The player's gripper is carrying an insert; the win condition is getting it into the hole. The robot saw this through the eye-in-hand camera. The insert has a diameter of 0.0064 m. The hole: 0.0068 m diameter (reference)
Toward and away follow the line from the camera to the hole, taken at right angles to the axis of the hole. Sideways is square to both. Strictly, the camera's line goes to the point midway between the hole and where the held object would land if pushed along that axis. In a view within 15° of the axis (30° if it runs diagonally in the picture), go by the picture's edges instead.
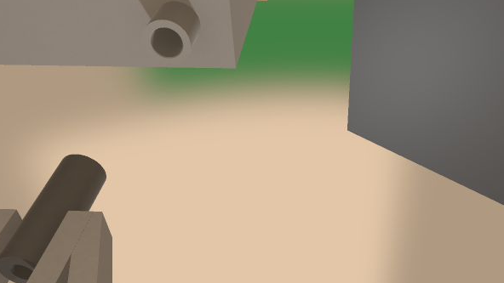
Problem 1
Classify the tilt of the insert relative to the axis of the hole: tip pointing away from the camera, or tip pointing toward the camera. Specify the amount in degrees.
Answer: Toward, 6°

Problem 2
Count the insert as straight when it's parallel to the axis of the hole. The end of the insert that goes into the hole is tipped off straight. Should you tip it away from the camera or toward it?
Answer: away

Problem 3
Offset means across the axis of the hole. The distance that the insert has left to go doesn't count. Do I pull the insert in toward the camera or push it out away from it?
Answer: Push it out away from the camera, 1.2 mm.

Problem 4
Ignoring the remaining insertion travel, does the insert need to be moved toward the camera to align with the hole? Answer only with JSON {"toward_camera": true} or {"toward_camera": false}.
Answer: {"toward_camera": false}

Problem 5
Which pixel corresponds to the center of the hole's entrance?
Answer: (166, 42)

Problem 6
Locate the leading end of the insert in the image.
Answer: (83, 171)

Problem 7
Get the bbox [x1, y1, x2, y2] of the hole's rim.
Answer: [150, 27, 182, 57]

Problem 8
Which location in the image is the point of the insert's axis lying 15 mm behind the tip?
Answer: (32, 256)

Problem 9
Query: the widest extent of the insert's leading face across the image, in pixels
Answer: 48 px

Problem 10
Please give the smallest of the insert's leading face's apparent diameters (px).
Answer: 29 px

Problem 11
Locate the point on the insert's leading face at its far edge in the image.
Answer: (76, 183)

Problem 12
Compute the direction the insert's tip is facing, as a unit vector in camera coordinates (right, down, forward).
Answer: [0.10, -0.67, 0.73]

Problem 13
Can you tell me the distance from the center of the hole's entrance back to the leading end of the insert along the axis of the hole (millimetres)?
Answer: 45.3 mm

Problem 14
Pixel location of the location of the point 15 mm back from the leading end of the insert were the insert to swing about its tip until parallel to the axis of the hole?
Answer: (36, 249)

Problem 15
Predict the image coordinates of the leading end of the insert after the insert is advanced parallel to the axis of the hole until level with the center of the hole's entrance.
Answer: (165, 36)
